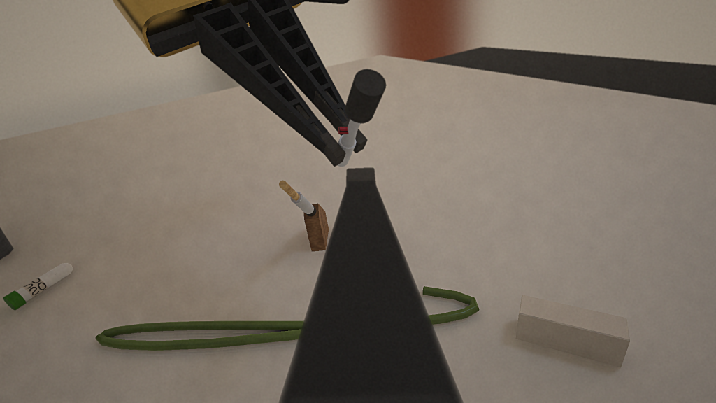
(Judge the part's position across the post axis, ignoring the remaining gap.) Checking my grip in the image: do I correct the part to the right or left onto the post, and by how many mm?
Left, 40.3 mm
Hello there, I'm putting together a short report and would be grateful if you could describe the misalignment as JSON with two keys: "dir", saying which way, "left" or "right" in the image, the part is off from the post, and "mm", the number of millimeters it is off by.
{"dir": "right", "mm": 40.3}
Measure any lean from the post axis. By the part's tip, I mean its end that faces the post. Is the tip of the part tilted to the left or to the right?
The tip is tilted to the left.
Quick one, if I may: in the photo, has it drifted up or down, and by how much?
Up, 9.3 mm
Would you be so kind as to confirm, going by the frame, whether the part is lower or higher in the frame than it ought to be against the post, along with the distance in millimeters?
Higher, 9.3 mm
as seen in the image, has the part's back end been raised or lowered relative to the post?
it's been raised.
